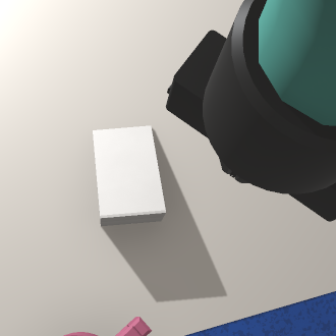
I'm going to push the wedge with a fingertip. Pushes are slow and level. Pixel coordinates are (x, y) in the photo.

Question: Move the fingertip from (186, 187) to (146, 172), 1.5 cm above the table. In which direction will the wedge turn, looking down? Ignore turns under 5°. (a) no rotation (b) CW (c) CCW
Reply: c

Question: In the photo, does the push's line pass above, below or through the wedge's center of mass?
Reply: Above it

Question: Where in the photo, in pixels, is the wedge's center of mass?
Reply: (128, 185)

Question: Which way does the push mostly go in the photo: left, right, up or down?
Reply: left
